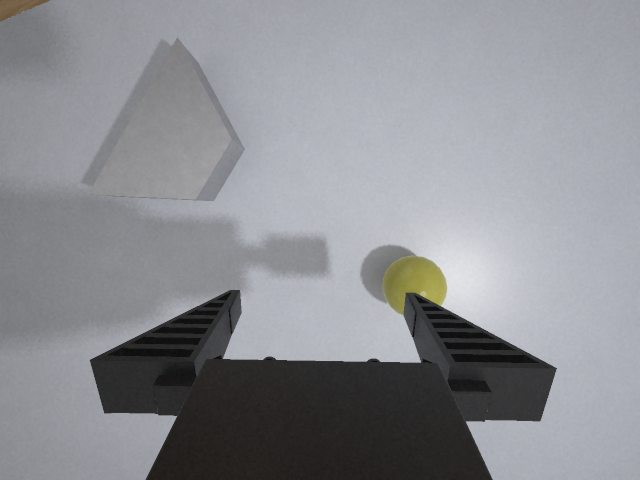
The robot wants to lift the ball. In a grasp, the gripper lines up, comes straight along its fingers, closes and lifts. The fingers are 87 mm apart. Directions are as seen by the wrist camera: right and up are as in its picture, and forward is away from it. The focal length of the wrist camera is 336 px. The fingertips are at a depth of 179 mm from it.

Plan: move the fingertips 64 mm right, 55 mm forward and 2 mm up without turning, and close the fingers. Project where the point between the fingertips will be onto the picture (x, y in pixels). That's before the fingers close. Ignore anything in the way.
[414, 285]

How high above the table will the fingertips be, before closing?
27 mm

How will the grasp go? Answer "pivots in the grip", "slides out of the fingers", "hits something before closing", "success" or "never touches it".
success
